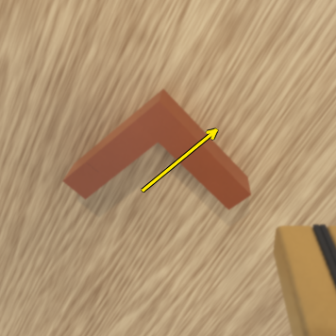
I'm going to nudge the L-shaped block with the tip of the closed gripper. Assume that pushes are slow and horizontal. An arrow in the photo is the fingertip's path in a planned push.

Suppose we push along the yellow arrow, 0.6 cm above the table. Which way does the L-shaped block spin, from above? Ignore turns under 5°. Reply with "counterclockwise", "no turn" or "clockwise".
counterclockwise
